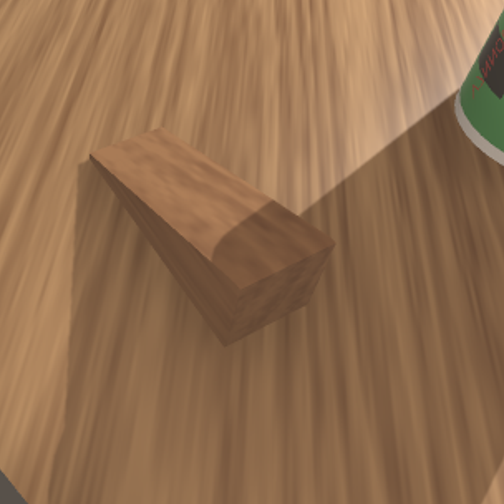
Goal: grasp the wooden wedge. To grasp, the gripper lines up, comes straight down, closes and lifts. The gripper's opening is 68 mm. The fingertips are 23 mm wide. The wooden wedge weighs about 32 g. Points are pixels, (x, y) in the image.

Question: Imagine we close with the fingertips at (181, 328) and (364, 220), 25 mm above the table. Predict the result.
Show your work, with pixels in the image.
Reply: Way in: clear.
The fingers overlap it by 7 mm from their tips.
Width at the pads: 32 mm
Once gripped, the pads press on it head-on.
Weight: about 32 g
Center of mass: (212, 229), 28 mm horizontally from the middle of where it's gripped
The pads can hold that.
Answer: It's held firmly, and lifts cleanly.
